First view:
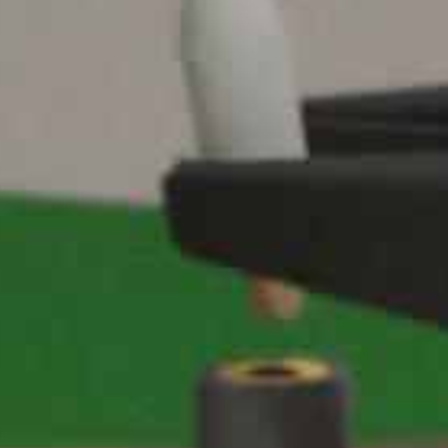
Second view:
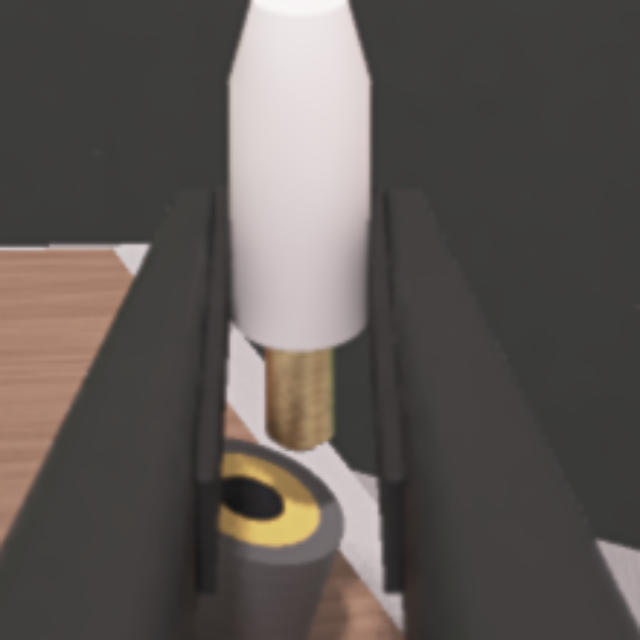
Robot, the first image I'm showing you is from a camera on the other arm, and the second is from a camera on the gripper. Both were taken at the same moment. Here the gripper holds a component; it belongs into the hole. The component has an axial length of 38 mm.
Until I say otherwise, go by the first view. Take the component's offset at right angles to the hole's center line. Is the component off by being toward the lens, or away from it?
Away from the lens, 2 mm.
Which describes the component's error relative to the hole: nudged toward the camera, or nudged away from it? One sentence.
It's nudged away from the camera.
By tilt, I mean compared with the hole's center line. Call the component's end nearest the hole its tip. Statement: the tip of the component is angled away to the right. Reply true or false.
true
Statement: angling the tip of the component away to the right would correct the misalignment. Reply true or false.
false
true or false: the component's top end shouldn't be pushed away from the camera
false
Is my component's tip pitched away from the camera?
Yes.
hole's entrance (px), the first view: (272, 372)
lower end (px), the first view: (278, 311)
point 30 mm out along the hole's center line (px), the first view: (268, 84)
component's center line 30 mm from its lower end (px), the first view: (233, 42)
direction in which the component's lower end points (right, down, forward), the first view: [0.08, 0.92, 0.39]
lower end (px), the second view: (299, 438)
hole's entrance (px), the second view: (250, 498)
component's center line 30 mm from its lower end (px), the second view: (299, 89)
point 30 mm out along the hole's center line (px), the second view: (359, 166)
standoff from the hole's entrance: 6 mm
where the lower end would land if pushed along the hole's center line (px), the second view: (278, 501)
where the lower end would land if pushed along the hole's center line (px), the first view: (279, 367)
